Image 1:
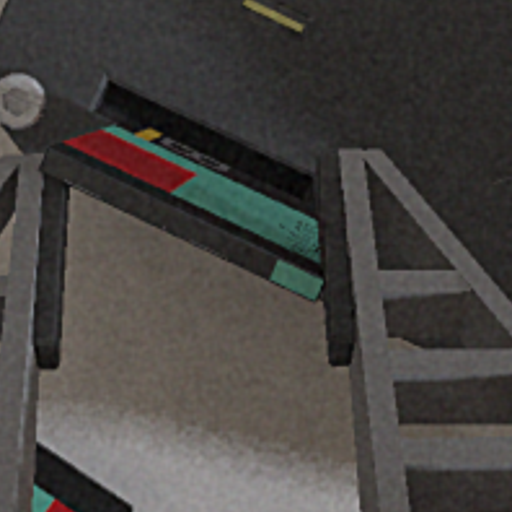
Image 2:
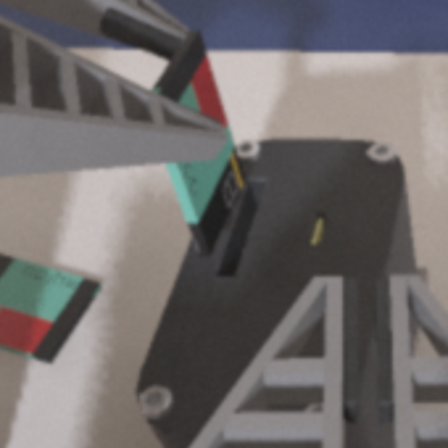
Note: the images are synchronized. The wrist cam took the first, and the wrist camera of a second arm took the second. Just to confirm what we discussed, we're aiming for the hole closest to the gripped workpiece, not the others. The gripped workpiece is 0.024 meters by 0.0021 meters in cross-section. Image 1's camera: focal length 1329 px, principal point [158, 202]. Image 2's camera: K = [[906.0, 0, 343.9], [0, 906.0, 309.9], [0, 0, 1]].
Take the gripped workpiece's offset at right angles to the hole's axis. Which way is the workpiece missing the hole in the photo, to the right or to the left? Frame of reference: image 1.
It's missing it to the right.
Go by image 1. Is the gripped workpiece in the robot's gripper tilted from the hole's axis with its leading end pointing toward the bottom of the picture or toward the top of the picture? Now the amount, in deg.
0°
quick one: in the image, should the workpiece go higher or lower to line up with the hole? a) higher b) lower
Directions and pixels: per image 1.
a
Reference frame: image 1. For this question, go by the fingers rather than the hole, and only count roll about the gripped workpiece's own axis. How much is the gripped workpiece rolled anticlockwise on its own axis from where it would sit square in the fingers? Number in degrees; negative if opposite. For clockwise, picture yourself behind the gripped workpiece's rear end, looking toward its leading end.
-25
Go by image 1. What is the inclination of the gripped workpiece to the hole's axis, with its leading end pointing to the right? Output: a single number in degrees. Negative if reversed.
9
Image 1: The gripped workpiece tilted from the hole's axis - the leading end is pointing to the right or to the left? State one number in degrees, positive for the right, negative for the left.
9
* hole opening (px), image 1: [210, 148]
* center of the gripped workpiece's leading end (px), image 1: [233, 179]
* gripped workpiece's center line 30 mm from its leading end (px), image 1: [184, 221]
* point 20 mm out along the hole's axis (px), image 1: [214, 168]
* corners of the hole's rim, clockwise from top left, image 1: [107, 79], [328, 185], [312, 216], [92, 111]
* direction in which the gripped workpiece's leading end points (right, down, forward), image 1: [0.19, -0.13, 0.97]
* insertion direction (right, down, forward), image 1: [0.02, -0.13, 0.99]
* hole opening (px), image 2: [241, 225]
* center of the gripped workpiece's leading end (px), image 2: [223, 216]
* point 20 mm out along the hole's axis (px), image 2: [216, 148]
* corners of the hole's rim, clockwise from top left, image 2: [248, 179], [265, 179], [233, 275], [215, 274]
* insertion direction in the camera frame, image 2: [0.14, 0.62, 0.78]
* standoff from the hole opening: 5.6 mm
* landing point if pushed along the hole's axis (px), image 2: [230, 236]
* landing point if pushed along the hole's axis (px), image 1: [232, 173]
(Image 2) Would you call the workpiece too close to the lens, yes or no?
Yes
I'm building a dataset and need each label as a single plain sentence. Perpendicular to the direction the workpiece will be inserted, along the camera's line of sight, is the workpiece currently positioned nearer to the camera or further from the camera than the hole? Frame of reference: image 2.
It is positioned nearer to the camera.
